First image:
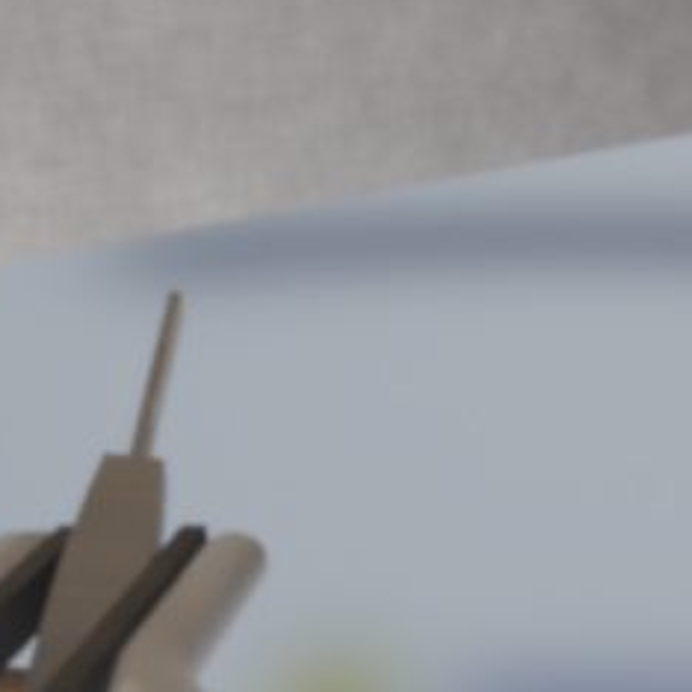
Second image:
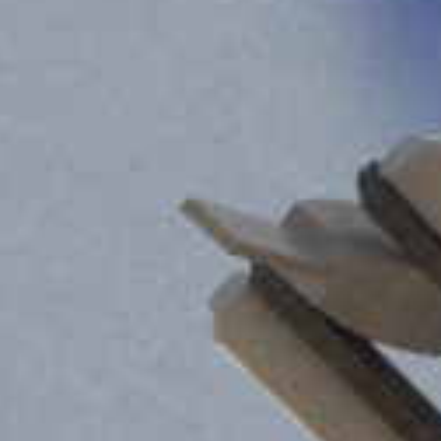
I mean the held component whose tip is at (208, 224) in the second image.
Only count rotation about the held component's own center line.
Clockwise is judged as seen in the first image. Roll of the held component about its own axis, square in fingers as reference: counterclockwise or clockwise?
clockwise
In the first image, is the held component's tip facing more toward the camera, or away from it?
away
